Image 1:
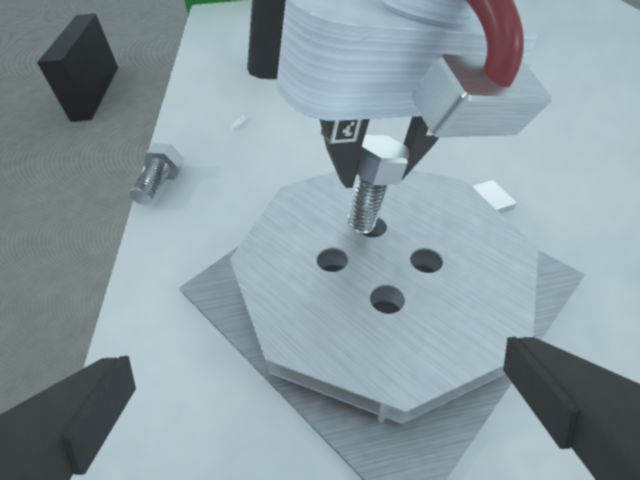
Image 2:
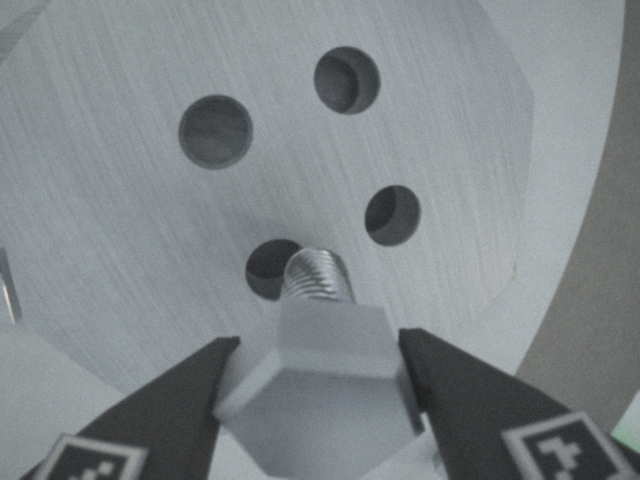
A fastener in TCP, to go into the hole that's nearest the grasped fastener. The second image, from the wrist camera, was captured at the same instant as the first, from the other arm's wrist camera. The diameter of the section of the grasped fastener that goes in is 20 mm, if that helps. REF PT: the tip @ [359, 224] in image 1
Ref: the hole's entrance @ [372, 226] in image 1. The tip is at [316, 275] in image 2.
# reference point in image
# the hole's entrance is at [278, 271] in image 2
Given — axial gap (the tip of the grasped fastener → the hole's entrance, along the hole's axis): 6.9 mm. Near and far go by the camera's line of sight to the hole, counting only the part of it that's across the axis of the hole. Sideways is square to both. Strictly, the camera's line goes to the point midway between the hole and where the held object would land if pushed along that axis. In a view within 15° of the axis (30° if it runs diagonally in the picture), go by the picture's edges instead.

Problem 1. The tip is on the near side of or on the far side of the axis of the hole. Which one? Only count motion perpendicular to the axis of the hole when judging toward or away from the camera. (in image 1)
near side
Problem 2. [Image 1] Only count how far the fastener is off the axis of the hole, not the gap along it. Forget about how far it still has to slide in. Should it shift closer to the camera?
No
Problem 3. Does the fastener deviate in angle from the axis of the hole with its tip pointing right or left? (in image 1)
left
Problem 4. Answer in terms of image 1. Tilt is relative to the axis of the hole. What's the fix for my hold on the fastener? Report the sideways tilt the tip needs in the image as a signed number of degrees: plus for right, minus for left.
12°
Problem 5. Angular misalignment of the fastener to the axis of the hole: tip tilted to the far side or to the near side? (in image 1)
near side
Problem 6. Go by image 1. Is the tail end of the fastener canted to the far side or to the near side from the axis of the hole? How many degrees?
8° to the far side
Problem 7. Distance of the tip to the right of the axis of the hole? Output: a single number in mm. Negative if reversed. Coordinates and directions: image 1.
-9
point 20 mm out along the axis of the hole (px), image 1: [373, 206]
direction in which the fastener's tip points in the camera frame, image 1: [-0.18, 0.74, 0.64]
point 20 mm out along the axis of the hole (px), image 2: [292, 299]
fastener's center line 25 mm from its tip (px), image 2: [317, 318]
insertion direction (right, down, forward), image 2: [-0.28, -0.30, 0.91]
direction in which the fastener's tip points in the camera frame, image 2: [-0.03, -0.33, 0.94]
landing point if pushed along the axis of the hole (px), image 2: [310, 267]
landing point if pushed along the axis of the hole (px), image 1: [359, 231]
